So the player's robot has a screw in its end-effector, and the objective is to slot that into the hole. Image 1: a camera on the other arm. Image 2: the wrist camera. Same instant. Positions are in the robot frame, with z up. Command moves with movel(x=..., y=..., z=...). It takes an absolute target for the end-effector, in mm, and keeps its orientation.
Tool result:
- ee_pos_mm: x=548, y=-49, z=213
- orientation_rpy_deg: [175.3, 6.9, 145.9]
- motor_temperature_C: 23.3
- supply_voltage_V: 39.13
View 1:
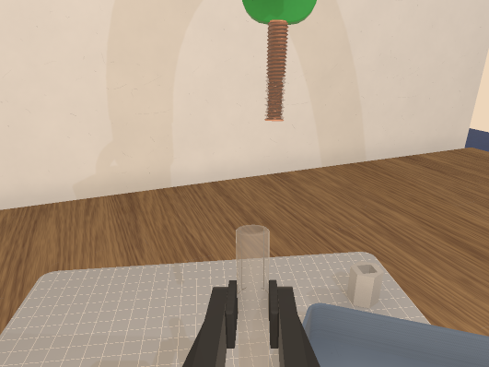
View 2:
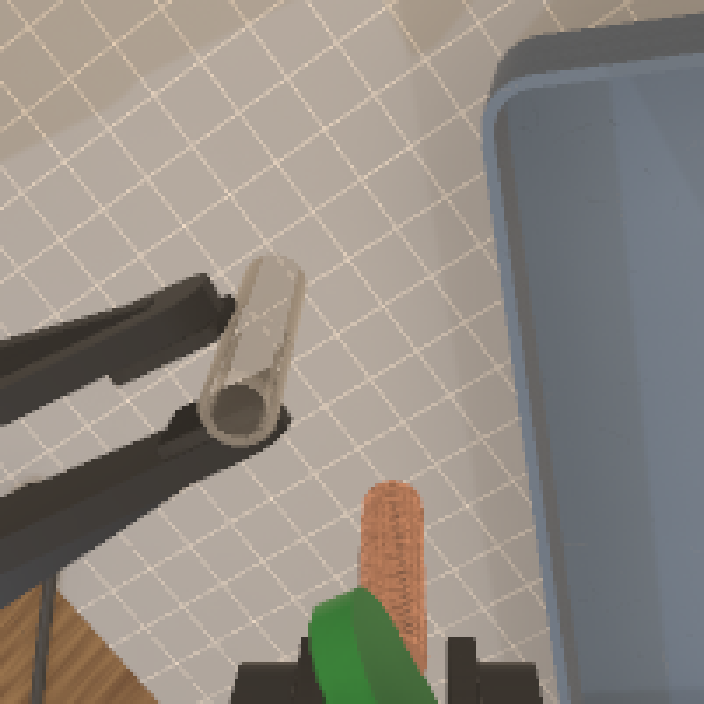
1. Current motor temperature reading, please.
23.3 C
